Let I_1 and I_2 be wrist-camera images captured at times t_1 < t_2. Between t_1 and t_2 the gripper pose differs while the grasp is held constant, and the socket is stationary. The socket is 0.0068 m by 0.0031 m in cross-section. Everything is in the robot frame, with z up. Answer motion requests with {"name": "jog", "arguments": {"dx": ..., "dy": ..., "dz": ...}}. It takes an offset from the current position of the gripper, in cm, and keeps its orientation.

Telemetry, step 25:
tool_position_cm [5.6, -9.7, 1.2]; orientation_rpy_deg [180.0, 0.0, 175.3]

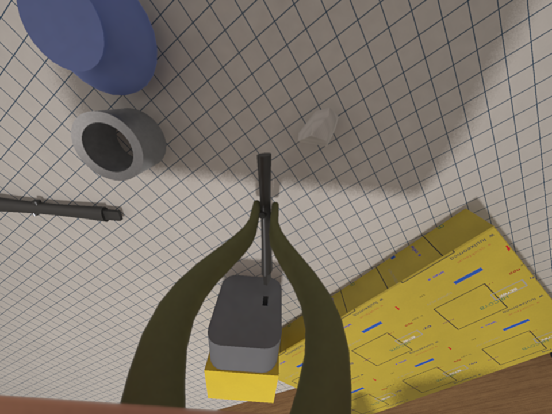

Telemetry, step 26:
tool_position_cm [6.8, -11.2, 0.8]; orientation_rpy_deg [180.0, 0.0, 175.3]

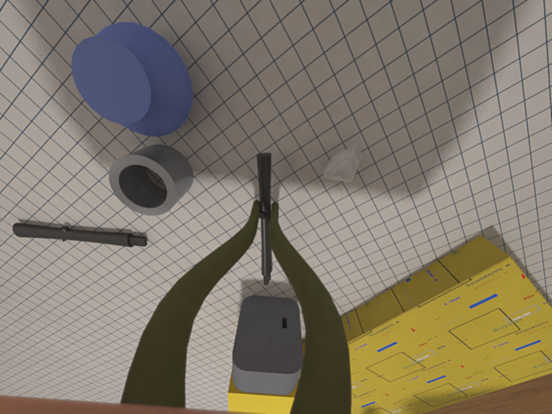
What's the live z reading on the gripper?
0.8 cm
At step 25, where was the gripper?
[5.6, -9.7, 1.2]
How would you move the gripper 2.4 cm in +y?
{"name": "jog", "arguments": {"dx": 0.0, "dy": 2.4, "dz": 0.0}}
